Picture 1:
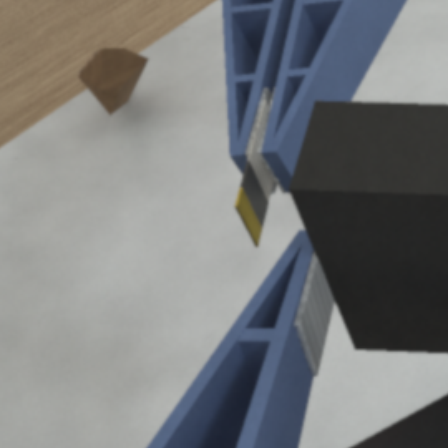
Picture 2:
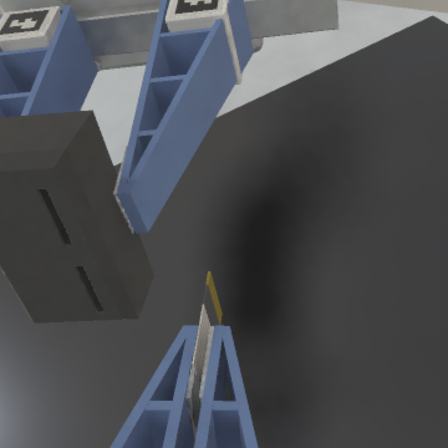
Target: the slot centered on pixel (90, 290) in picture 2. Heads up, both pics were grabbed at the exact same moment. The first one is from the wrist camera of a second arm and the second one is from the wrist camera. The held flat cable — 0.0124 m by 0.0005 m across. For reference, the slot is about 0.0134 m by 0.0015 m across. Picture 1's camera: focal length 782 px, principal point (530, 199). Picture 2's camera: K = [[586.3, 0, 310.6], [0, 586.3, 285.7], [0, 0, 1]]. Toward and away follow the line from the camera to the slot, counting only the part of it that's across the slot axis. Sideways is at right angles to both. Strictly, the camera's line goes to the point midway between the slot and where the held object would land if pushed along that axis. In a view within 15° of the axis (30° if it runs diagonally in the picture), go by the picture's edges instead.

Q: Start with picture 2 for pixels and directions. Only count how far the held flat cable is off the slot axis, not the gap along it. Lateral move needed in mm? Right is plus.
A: -25 mm

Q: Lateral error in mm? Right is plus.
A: 25 mm

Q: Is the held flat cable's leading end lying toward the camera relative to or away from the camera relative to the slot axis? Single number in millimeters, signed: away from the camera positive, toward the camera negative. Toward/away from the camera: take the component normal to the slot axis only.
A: -12

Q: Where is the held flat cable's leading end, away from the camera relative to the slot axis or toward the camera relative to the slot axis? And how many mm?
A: toward, 12 mm

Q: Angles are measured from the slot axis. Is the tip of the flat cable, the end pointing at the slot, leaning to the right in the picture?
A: No

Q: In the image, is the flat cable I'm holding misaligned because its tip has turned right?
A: No

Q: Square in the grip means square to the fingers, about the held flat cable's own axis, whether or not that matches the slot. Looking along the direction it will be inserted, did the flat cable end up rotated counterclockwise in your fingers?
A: Yes

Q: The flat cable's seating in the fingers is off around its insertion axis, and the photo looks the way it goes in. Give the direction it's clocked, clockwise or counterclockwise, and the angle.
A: counterclockwise, 7°
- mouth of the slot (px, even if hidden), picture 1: (399, 226)
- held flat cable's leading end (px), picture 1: (246, 227)
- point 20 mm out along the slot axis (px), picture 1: (415, 139)
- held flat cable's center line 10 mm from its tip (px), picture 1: (258, 182)
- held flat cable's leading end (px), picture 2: (215, 293)
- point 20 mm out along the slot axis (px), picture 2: (57, 361)
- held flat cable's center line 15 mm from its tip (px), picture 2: (207, 344)
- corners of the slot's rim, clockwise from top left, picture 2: (75, 267), (82, 267), (103, 312), (97, 312)
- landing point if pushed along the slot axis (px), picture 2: (215, 292)
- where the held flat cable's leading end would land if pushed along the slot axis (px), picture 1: (246, 228)

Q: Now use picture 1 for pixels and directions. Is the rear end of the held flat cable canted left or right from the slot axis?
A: left

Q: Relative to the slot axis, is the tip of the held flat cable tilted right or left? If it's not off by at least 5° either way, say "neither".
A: neither
